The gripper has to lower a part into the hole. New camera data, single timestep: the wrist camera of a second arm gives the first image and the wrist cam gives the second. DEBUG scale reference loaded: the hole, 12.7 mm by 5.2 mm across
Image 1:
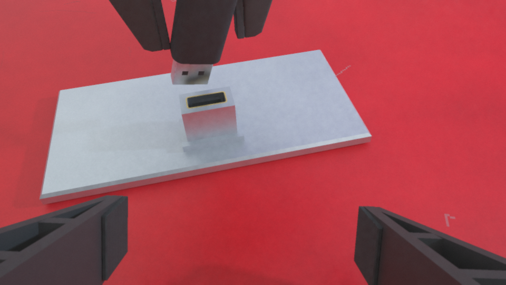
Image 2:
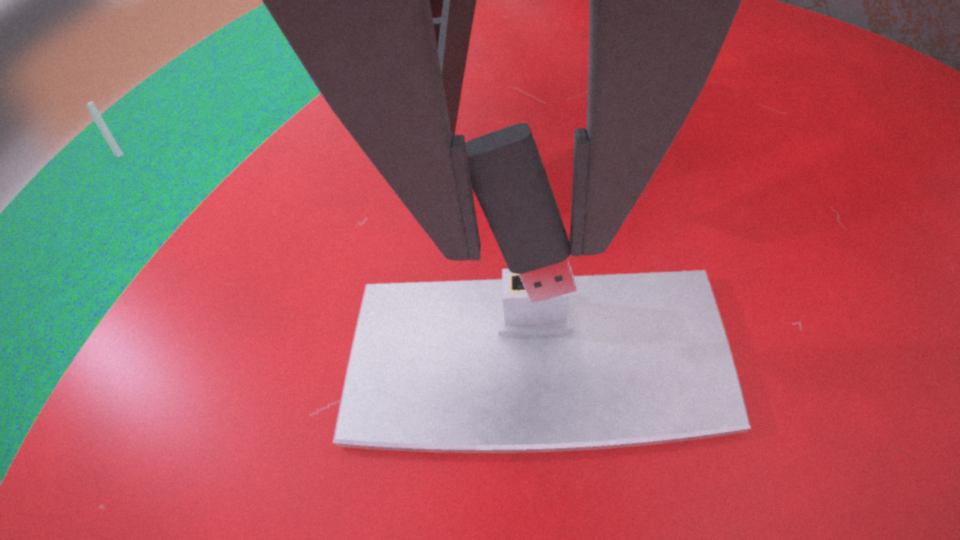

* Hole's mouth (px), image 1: (206, 99)
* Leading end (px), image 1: (189, 80)
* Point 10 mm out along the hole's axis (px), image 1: (202, 75)
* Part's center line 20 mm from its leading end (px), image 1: (199, 34)
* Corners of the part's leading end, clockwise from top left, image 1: (170, 75), (205, 75), (207, 84), (172, 85)
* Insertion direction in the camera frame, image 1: [0.03, 0.68, 0.73]
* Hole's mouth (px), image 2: (535, 282)
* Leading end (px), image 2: (553, 292)
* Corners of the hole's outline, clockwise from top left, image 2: (511, 275), (557, 273), (559, 288), (511, 290)
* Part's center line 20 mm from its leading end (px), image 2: (529, 229)
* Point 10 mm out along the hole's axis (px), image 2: (534, 257)
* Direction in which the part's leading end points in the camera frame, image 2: [0.36, 0.74, 0.57]
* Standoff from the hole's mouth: 4.1 mm
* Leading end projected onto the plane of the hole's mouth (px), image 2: (552, 301)
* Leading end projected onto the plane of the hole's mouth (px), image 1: (191, 89)
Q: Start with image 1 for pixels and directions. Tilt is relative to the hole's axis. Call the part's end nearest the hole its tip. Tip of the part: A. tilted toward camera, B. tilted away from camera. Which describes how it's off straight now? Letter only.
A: B
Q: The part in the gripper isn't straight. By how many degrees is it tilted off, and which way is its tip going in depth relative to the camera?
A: 11°, tip away from the camera
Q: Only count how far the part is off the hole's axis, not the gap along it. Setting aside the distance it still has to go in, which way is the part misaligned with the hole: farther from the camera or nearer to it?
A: Farther
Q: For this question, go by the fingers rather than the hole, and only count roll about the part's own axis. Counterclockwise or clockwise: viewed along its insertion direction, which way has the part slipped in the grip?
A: It has slipped counterclockwise in the grip.
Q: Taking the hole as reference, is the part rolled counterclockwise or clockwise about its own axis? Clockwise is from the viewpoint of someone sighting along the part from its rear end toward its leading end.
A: Counterclockwise
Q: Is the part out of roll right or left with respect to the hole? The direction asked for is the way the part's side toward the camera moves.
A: Right
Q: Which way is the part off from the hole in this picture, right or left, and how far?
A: Left, 4.5 mm
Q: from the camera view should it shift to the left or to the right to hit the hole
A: to the right
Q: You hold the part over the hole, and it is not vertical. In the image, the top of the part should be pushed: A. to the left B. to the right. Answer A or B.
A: A
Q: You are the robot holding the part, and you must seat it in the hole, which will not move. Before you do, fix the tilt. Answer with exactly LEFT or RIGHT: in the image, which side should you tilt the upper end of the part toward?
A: LEFT
